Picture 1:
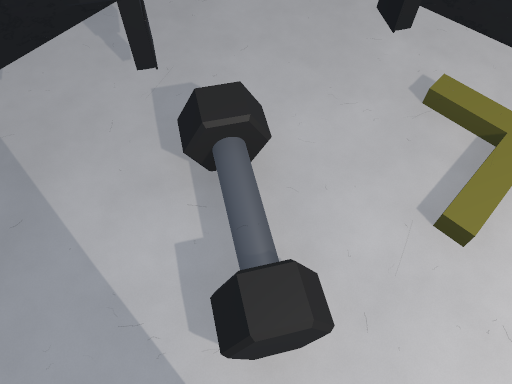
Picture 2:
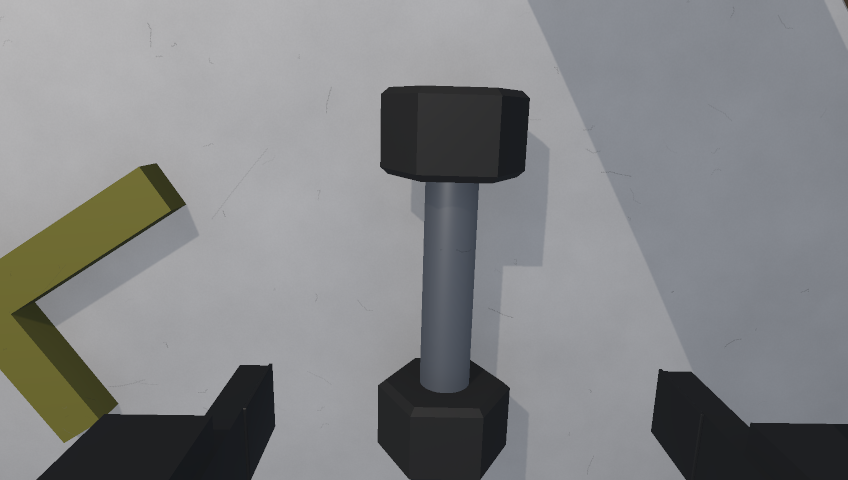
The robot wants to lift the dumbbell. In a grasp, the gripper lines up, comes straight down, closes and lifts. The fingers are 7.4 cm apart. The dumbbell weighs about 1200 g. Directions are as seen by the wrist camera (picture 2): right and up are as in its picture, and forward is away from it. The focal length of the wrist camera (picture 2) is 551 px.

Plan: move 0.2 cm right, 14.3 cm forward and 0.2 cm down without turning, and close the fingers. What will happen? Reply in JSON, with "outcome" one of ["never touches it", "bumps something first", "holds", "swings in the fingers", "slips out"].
{"outcome": "slips out"}

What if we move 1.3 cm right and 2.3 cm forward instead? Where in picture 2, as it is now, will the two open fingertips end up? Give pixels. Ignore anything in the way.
(357, 368) and (671, 372)
